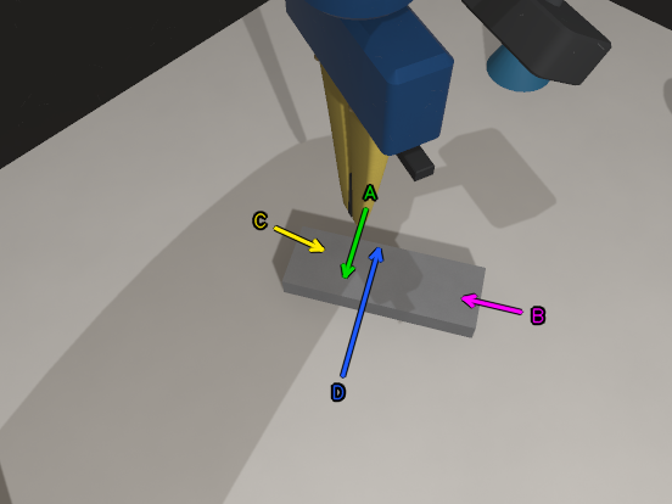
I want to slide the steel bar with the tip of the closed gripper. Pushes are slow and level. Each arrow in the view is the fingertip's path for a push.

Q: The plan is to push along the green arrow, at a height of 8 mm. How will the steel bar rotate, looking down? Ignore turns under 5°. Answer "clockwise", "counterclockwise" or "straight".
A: counterclockwise
